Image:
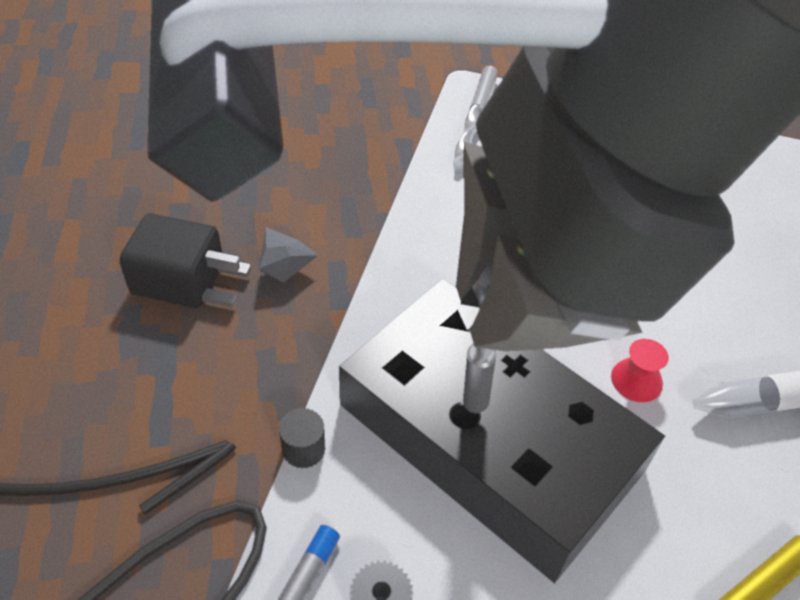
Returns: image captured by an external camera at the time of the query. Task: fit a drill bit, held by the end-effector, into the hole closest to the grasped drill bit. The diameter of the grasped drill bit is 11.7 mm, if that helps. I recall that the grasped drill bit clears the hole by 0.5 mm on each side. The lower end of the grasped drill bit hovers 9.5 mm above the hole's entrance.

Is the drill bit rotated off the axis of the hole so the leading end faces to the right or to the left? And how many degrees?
2 degrees right
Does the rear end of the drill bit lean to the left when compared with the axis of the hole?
yes
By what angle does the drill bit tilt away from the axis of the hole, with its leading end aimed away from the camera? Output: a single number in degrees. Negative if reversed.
9
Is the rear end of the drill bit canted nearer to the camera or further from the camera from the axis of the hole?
nearer
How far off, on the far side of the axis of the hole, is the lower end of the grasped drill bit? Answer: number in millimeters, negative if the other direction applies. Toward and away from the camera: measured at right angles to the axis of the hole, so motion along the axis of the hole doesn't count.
2.1
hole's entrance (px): (465, 415)
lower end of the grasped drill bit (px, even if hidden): (476, 401)
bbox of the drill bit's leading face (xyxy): [465, 391, 486, 411]
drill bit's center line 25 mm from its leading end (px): (478, 376)
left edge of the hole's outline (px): (451, 412)
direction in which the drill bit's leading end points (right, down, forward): [0.03, 0.51, 0.86]
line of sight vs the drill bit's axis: 24 degrees
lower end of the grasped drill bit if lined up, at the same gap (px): (467, 403)
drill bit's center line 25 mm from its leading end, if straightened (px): (482, 369)
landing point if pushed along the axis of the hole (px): (473, 413)
